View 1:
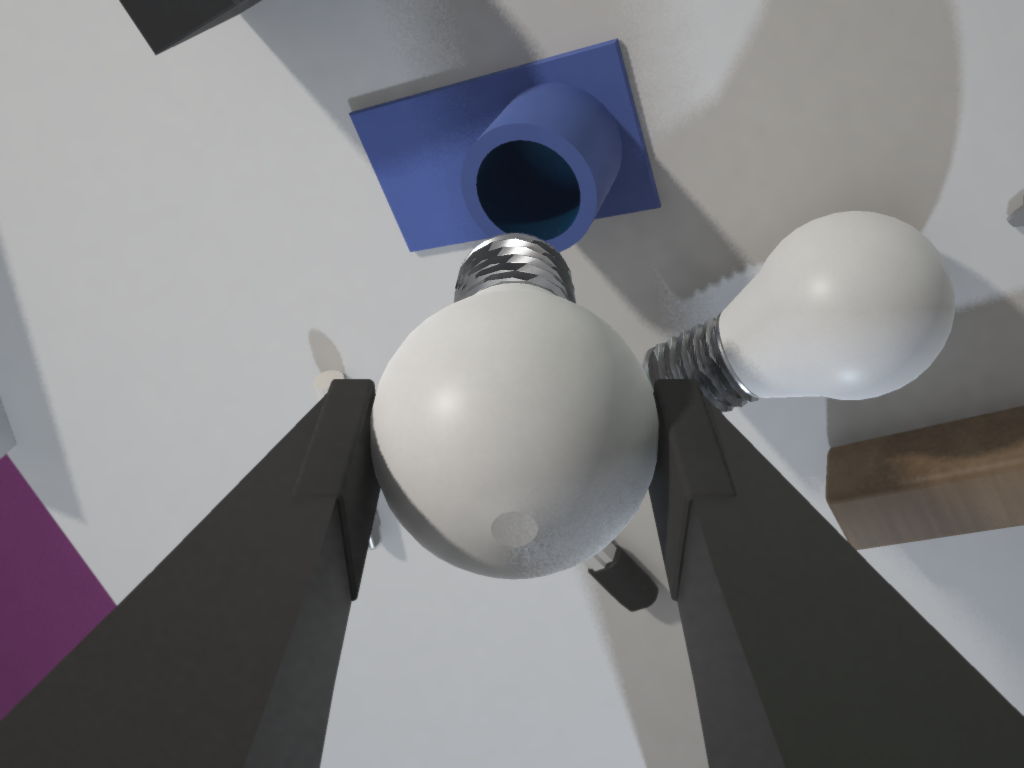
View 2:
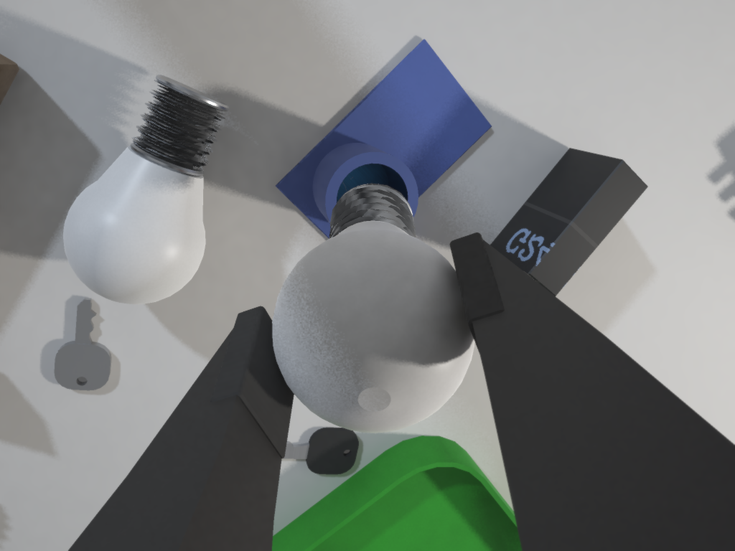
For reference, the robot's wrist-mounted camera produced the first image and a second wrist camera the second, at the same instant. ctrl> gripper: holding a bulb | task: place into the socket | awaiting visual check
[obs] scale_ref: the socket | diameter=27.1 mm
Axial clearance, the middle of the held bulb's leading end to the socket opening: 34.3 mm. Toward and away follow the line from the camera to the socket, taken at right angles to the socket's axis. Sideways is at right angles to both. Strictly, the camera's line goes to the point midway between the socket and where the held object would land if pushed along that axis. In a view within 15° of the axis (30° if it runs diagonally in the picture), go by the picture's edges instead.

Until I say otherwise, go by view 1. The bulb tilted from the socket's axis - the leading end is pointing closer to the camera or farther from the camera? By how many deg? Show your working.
Leading end at (514, 285)
50 mm back along its center line: (514, 415)
If it were straight, that would be at (425, 433)
The difference has a component of 51.3 px closer to the camera
At about 4.07 px/mm, that's 51.3 / 4.07 = 12.6 mm
Its rear end leans asin(12.6 / 50) = 15° that way, so its leading end points farther from the camera
Answer: 15 degrees farther
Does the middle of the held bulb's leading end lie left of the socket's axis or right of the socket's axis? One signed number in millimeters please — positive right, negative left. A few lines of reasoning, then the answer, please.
Leading end at (514, 285), socket at (527, 192)
Gap along the axis ≈ 34.3 mm
Pushed straight in, it lands at (557, 214)
Its miss has a component of 36.7 px right
Scale that way ≈ 4.05 px/mm
Offset = 36.7 / 4.05 = 9.1 mm
Answer: 9.1
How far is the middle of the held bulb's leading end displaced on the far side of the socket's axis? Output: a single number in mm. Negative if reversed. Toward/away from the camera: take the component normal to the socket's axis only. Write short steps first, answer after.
View 1: leading end at (514, 285), socket at (527, 192)
View 2: leading end at (372, 220), socket at (372, 200)
Let g be the gap along the axis, d the offset away from view 1's camera, and s the offset to the right in view 1
s ≈ 9.1 mm
In view 1 it looks 17.7 mm out along the axis: 0.52 g + 0.86 d - 0.04 s = 17.7
In view 2 it looks 3.7 mm out along the axis: 0.32 g - 0.53 d - 0.78 s = 3.7
Solving: g = 34.2 mm, d = 0.3 mm
Answer: 0.3
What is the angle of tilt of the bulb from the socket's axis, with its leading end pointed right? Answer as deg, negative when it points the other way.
-12
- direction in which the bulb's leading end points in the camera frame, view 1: [0.00, -0.53, 0.85]
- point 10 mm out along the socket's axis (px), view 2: (379, 206)
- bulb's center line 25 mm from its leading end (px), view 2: (372, 262)
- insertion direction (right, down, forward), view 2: [-0.25, -0.31, 0.92]
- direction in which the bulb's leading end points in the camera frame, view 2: [0.00, -0.53, 0.85]
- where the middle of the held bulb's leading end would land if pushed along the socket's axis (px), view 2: (348, 198)
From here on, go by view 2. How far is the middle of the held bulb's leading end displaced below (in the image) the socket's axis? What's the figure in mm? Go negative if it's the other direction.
-1.3
